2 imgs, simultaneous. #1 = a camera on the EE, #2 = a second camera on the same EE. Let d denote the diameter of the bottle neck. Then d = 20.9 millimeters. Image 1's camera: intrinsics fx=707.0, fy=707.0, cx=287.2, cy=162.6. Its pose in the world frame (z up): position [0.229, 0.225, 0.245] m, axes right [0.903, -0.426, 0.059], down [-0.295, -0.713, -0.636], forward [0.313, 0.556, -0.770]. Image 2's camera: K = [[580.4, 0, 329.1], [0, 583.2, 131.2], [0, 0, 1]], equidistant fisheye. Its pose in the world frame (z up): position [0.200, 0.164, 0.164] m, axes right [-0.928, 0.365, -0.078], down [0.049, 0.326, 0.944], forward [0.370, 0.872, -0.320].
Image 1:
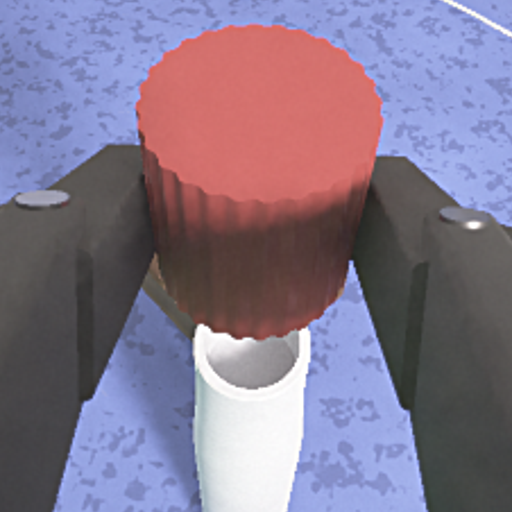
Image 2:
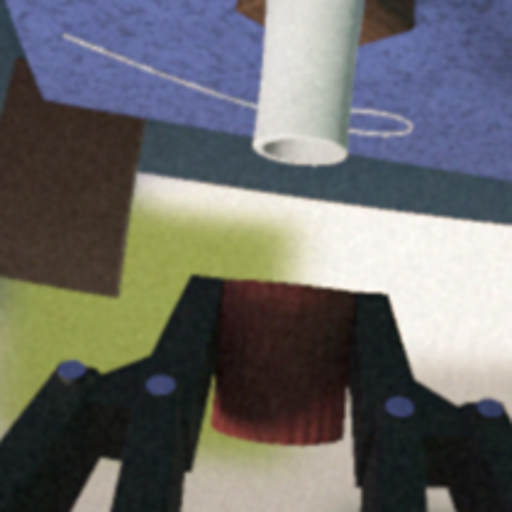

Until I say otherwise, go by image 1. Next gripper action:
It's lined up and straight, so slide it straight on.
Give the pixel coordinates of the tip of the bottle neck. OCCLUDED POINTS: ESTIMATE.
[252, 342]
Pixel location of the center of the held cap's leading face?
[254, 252]
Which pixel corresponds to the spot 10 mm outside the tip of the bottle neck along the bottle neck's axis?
[253, 316]
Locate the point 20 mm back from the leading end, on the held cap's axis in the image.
[258, 165]
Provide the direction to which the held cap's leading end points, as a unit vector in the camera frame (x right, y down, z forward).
[-0.06, 0.64, 0.77]
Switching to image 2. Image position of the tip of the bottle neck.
[300, 152]
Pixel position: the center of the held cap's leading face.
[289, 286]
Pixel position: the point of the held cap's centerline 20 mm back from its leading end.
[281, 380]
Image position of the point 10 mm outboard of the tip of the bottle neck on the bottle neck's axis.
[296, 196]
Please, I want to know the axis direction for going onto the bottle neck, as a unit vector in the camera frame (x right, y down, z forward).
[0.08, -0.94, 0.32]
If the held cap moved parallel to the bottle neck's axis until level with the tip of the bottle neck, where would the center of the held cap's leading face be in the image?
[302, 152]
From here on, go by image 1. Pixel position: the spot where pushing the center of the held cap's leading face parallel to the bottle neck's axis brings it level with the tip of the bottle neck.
[250, 341]
